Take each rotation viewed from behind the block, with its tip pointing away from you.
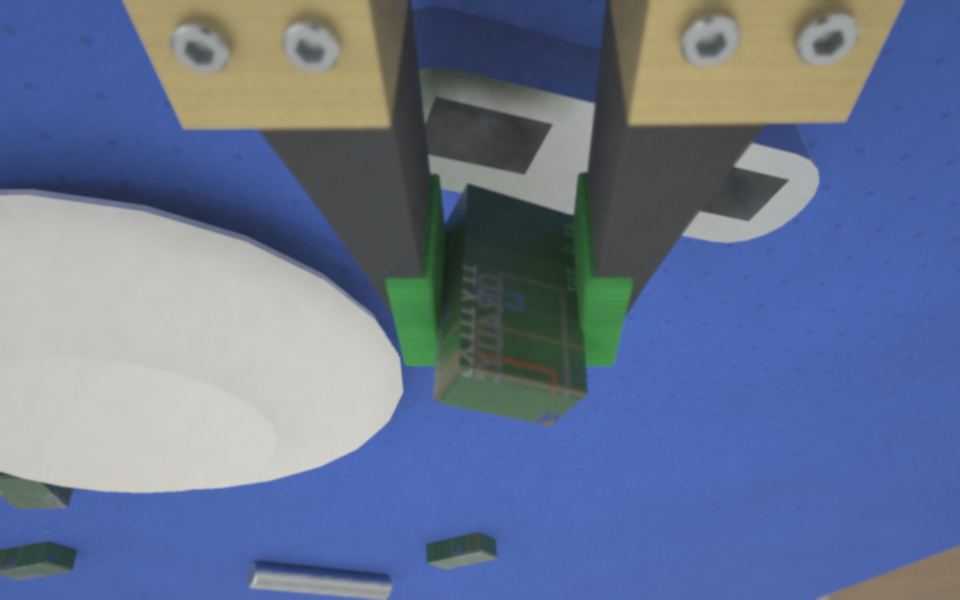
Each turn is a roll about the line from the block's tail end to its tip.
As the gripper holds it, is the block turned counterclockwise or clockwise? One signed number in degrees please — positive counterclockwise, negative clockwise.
-24
